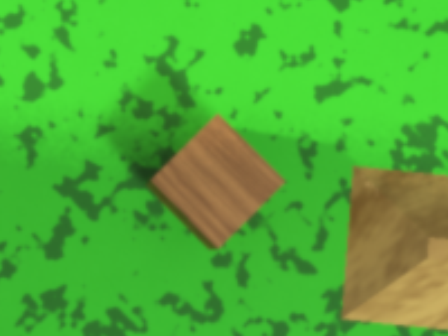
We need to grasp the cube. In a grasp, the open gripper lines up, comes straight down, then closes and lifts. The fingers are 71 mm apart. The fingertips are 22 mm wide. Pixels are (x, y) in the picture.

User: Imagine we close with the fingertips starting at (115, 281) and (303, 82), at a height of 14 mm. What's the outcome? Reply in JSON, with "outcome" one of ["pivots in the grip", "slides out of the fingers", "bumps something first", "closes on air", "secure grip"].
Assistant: {"outcome": "secure grip"}
